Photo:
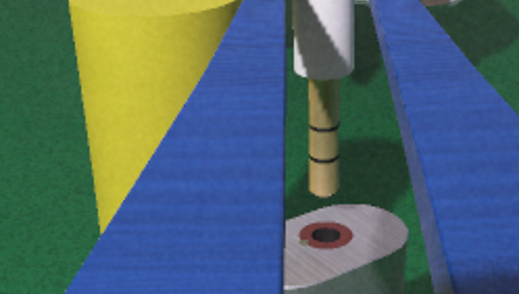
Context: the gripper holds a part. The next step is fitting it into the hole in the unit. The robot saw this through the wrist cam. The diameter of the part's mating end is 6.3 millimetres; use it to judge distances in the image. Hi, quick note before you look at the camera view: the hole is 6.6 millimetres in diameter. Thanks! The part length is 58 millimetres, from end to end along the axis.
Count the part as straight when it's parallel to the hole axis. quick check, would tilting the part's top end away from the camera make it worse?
no
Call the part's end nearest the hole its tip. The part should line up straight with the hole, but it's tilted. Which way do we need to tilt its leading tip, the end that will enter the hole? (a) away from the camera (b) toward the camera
b
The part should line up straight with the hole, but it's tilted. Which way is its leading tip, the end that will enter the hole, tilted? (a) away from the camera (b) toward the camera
a
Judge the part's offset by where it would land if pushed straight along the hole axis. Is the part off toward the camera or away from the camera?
away from the camera
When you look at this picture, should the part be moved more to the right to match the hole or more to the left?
right
